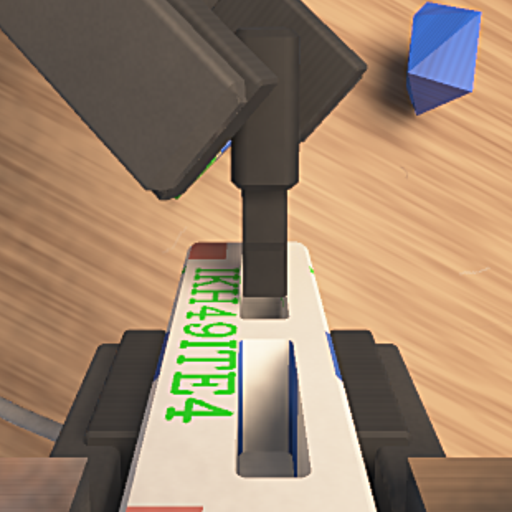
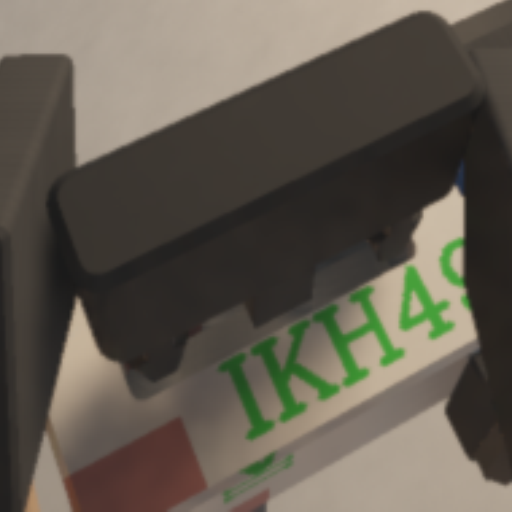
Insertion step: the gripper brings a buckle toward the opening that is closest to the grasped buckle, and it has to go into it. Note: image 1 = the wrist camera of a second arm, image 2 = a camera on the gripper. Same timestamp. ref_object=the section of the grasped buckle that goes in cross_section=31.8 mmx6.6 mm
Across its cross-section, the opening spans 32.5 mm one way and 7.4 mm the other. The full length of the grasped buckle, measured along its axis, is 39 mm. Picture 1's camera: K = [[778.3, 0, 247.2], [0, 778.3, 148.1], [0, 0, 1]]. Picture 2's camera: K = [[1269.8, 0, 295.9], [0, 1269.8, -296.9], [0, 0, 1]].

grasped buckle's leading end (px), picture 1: (262, 266)
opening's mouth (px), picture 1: (262, 282)
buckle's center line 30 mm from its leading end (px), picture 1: (262, 84)
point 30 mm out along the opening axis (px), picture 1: (263, 101)
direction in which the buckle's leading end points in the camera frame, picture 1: [0.00, 0.99, 0.16]
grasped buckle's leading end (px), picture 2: (269, 284)
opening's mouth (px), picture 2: (268, 292)
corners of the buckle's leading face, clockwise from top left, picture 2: (126, 318), (376, 192), (407, 250), (151, 385)
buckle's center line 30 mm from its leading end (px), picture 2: (271, 176)
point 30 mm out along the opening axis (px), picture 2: (270, 188)
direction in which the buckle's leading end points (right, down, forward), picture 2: [-0.02, 0.65, 0.76]
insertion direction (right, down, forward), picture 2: [-0.02, 0.65, 0.76]
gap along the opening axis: 3 mm
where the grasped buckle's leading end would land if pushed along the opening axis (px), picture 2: (269, 292)
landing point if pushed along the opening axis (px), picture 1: (262, 282)

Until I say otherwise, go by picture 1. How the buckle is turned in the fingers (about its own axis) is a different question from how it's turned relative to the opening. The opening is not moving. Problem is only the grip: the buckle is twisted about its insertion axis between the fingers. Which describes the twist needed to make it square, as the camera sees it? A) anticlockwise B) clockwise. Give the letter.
B

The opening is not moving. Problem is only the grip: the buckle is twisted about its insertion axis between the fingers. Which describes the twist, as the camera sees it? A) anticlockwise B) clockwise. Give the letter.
A
